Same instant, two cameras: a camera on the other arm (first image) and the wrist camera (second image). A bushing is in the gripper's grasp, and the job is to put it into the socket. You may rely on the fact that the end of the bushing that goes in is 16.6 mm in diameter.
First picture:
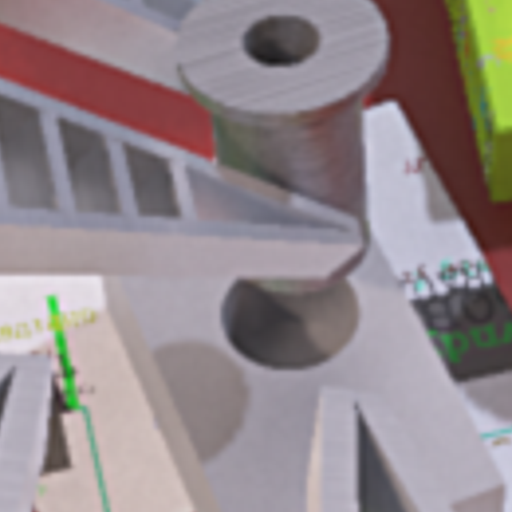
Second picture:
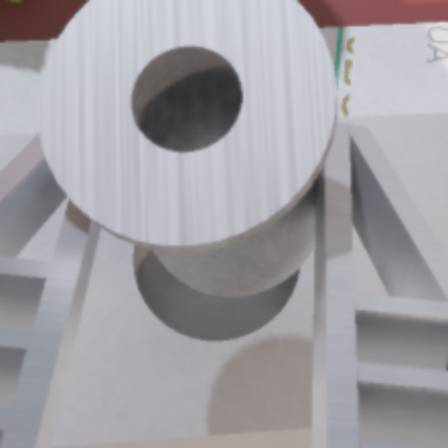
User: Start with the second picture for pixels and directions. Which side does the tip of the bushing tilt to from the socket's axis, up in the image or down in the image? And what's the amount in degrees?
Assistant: Down, 0.8°
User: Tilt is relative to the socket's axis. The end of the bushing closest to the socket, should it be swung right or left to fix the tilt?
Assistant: It should be swung left.
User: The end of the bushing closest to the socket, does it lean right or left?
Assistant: It leans right.
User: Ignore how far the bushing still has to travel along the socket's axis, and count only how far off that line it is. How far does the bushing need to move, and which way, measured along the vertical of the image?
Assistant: 1.0 mm toward the bottom
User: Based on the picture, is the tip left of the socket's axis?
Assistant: No
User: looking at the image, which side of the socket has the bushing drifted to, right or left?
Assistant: right
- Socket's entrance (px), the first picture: (290, 312)
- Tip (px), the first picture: (297, 239)
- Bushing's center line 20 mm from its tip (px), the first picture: (287, 112)
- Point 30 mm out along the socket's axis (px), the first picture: (280, 155)
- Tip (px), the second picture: (235, 206)
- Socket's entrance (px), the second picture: (217, 256)
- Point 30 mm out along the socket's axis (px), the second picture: (214, 176)
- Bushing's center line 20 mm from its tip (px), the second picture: (205, 140)
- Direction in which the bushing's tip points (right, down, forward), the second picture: [0.03, 0.40, 0.92]
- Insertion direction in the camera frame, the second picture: [-0.09, 0.38, 0.92]
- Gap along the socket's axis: 16.3 mm
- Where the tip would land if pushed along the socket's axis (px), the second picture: (235, 247)
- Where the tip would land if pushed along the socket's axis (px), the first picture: (302, 321)
